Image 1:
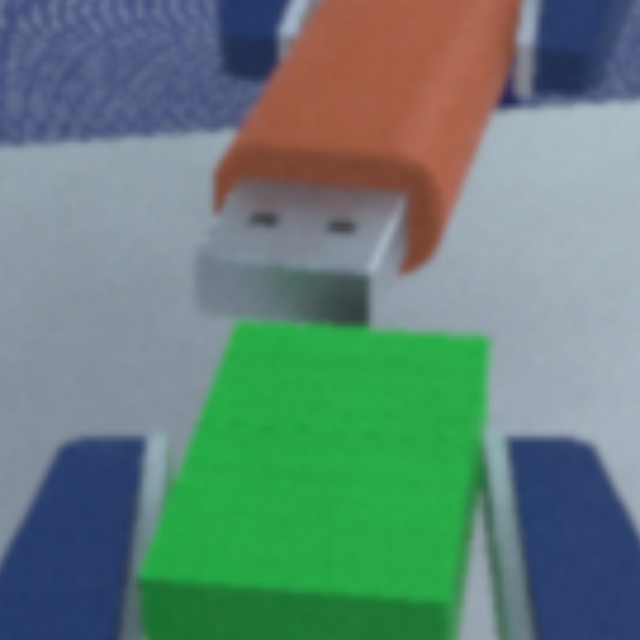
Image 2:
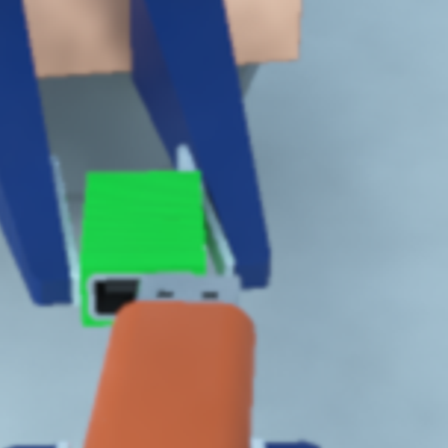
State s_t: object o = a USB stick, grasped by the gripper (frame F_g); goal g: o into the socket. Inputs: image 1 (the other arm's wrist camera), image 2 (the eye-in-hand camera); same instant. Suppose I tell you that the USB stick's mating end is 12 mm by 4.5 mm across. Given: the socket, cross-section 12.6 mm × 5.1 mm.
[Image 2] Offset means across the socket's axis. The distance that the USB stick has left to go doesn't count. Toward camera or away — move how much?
3.5 mm away from the camera.
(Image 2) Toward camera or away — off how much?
3.5 mm toward the camera.
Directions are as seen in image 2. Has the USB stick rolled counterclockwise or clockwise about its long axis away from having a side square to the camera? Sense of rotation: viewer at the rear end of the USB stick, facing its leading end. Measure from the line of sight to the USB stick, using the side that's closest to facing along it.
Counterclockwise
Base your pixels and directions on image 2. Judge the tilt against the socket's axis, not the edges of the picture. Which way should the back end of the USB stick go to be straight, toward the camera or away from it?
Away from the camera, by 2°.
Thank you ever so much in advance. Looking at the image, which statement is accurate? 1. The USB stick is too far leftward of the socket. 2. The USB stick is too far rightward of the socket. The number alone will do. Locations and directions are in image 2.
2
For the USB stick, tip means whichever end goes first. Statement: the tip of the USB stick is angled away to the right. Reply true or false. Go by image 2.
true
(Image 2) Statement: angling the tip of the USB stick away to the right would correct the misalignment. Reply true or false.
false
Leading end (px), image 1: [282, 293]
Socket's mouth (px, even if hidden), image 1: [361, 387]
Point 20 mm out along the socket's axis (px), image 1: [396, 252]
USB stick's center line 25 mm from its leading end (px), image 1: [363, 135]
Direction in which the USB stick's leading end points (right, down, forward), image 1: [-0.24, 0.55, -0.80]
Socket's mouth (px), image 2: [143, 296]
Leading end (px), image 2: [190, 291]
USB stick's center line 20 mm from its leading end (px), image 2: [178, 372]
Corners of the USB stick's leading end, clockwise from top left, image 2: [141, 272], [240, 275], [239, 309], [141, 306]
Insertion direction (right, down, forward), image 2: [0.01, -0.61, 0.79]
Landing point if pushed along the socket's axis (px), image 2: [189, 270]
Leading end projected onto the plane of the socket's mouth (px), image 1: [269, 331]
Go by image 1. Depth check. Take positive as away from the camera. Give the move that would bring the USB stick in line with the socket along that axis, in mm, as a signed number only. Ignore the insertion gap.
+1.9
